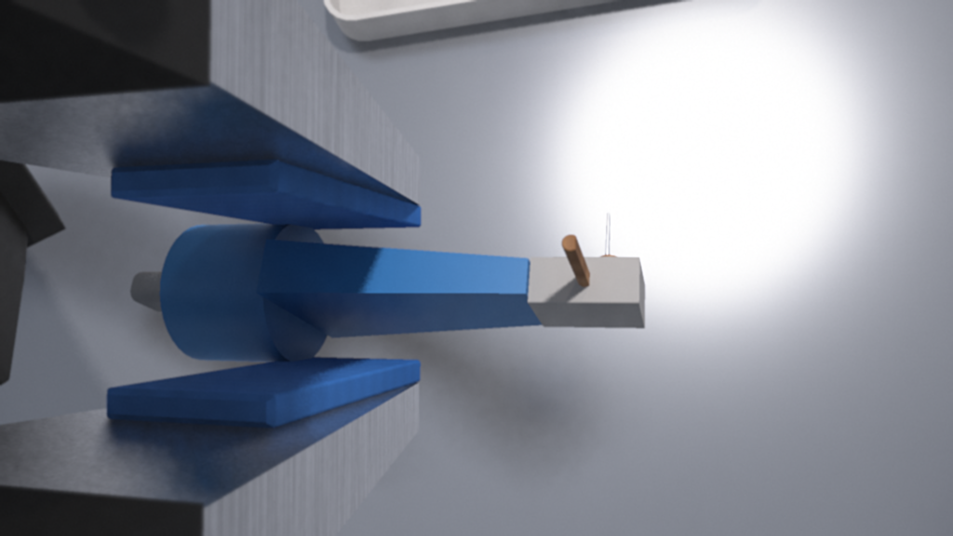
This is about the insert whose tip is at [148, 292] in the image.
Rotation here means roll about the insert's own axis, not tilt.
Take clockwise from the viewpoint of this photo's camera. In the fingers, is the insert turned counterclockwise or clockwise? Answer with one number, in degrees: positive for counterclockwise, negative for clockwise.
-17.9
